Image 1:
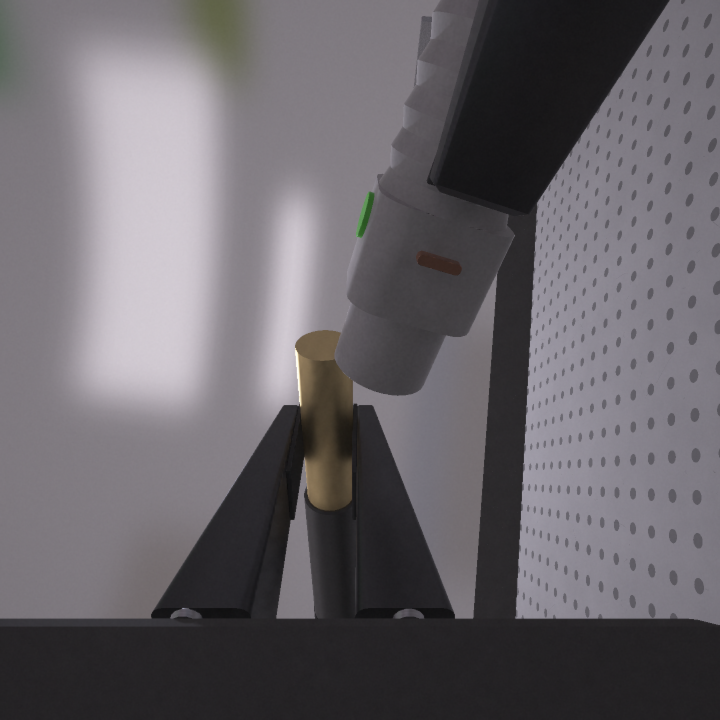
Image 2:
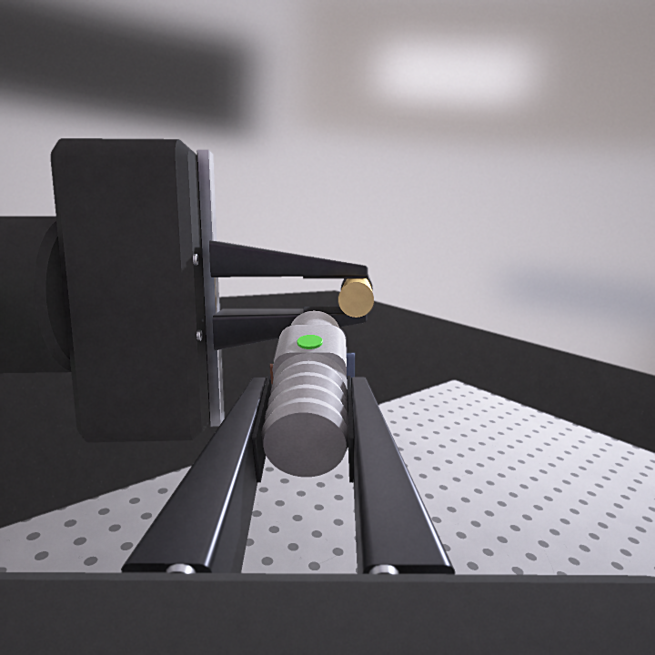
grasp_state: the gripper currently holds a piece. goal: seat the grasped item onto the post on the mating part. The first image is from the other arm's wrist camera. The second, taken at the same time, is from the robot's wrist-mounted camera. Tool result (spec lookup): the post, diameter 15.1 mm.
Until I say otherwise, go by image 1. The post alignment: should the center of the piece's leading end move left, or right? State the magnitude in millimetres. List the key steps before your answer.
Leading end at [379, 366], post at [323, 344]
Gap along the axis ≈ 4.9 mm
Pushed straight on, it lands at [379, 384]
Its miss has a component of 54.6 px right
Scale that way ≈ 4.01 px/mm
Offset = 54.6 / 4.01 = 13.6 mm
=> left, 13.6 mm

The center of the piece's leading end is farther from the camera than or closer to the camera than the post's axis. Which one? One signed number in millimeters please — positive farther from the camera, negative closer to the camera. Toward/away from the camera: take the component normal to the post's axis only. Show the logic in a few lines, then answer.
Leading end at [379, 366], post at [323, 344]
Gap along the axis ≈ 4.9 mm
Pushed straight on, it lands at [379, 384]
Its miss has a component of 39.9 px closer to the camera
Scale that way ≈ 2.26 px/mm
Offset = 39.9 / 2.26 = 17.7 mm
=> -17.7

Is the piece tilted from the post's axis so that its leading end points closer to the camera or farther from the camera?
closer

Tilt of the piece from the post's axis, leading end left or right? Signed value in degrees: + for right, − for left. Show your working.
Leading end at [379, 366]
30 mm back along its center line: [426, 245]
If it were straight, that would be at [382, 241]
The difference has a component of 44.7 px right
At about 5.03 px/mm, that's 44.7 / 5.03 = 8.9 mm
Its rear end leans asin(8.9 / 30) = 17° that way, so its leading end points left
=> -17
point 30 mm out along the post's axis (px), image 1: [318, 234]
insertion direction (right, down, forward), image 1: [0.00, 0.83, 0.56]
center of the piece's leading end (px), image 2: [314, 333]
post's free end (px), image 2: [356, 299]
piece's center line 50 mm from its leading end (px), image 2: [308, 404]
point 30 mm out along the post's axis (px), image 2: [355, 308]
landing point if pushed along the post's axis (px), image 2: [315, 331]

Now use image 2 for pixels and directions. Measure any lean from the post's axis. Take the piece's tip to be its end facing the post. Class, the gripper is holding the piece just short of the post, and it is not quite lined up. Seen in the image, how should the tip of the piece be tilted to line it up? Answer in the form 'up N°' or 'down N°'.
down 17°

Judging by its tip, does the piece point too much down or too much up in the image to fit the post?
up
